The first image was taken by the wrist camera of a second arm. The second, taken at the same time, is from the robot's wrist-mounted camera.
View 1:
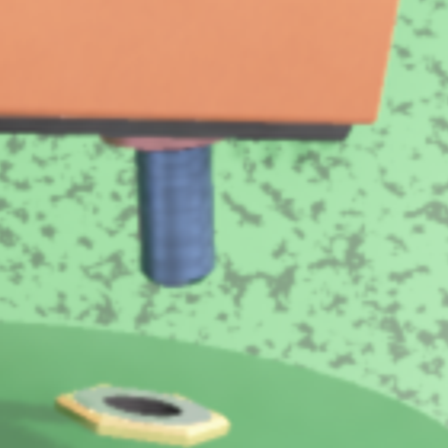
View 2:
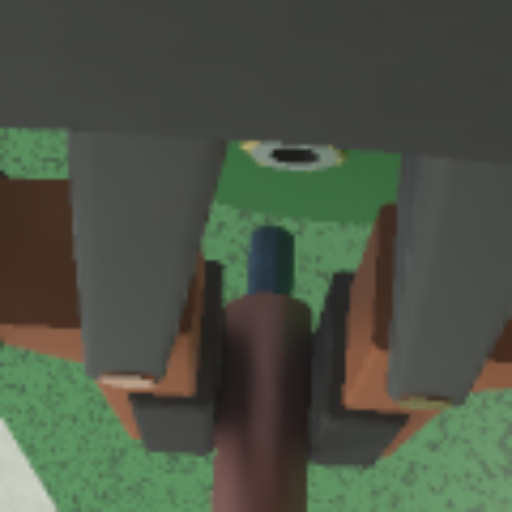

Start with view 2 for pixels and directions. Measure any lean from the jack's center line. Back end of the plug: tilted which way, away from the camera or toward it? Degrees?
Toward the camera, 14°

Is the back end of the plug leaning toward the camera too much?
Yes

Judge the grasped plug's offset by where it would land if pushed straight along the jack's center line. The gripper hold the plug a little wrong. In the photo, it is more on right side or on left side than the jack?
Left side

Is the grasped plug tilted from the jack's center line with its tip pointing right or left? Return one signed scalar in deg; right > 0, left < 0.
-1
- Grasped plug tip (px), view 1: (178, 279)
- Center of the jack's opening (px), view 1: (142, 406)
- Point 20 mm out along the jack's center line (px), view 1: (186, 140)
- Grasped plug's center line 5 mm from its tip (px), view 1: (175, 213)
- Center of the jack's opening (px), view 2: (294, 155)
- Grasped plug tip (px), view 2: (272, 233)
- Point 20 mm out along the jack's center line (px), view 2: (284, 313)
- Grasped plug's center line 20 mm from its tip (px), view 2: (265, 384)
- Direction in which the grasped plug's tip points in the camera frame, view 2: [0.07, -0.96, 0.27]
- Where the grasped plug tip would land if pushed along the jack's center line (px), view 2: (277, 153)
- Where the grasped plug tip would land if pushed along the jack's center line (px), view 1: (155, 414)

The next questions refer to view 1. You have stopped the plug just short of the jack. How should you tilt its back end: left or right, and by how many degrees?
Right, 11°

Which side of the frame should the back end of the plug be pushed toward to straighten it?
Right

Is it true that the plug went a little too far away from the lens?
No

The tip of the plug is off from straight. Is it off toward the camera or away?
away

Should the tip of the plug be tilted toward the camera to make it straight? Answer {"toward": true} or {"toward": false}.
{"toward": true}
